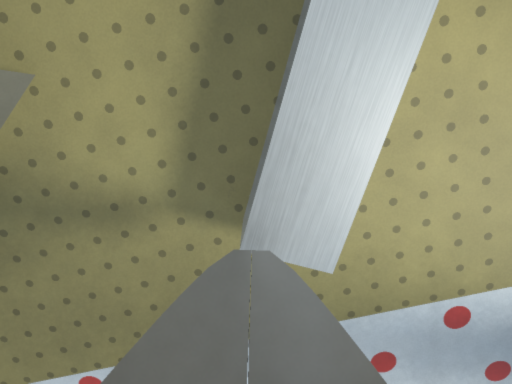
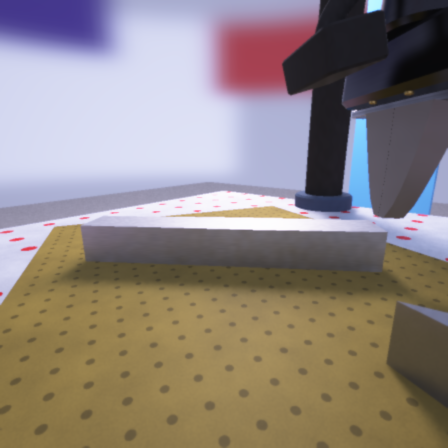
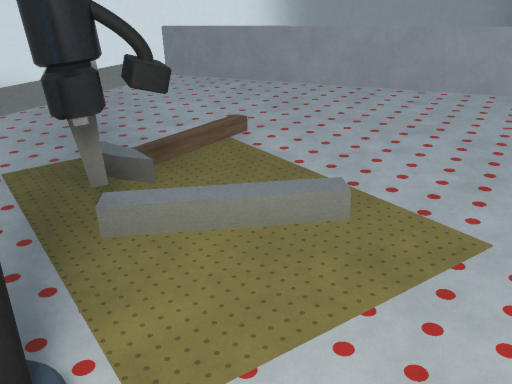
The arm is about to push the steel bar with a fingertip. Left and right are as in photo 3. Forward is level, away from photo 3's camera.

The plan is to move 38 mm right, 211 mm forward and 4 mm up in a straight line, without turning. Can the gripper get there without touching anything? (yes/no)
yes
